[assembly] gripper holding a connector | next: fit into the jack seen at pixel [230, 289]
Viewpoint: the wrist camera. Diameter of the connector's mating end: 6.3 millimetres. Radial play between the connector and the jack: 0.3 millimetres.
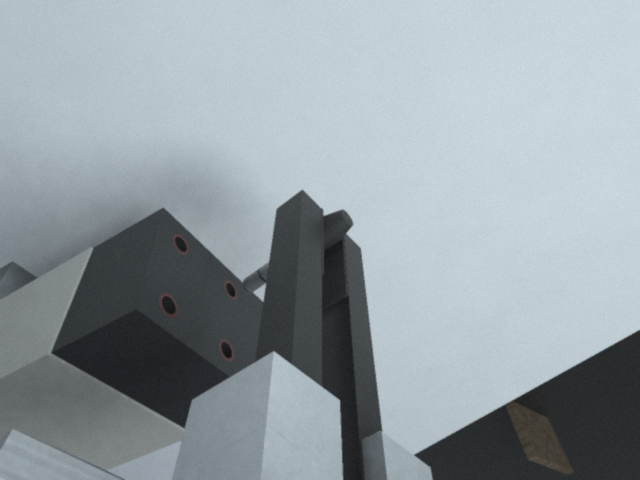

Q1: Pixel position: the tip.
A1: (247, 286)
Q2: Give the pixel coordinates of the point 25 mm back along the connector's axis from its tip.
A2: (293, 254)
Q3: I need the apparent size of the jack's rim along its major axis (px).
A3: 16
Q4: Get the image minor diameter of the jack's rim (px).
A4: 7
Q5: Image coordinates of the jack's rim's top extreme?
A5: (227, 282)
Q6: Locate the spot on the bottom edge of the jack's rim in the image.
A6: (234, 297)
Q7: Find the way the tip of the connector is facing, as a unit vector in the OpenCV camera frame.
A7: [-0.76, 0.52, 0.38]
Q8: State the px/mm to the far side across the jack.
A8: 1.1
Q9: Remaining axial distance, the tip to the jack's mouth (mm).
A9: 15.3 mm
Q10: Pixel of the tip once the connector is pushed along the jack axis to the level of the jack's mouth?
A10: (216, 301)
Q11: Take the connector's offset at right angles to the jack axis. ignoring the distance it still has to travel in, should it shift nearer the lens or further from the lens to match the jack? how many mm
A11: further from the lens, 15.4 mm
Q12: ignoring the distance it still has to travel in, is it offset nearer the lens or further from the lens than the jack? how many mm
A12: nearer the lens, 15.4 mm
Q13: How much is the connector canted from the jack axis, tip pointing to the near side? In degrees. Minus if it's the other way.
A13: -7
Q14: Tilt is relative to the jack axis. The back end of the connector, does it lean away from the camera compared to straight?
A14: No
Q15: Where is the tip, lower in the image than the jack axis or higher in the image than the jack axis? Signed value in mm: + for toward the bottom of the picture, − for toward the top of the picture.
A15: 1.7
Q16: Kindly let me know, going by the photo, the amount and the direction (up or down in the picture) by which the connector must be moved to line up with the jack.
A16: Up, 1.7 mm
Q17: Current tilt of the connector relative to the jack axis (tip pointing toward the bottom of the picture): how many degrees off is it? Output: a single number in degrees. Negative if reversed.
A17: 7
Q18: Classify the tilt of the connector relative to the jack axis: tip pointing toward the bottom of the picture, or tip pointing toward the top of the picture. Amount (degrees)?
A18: 7 degrees down
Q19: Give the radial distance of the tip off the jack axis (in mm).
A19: 15.5
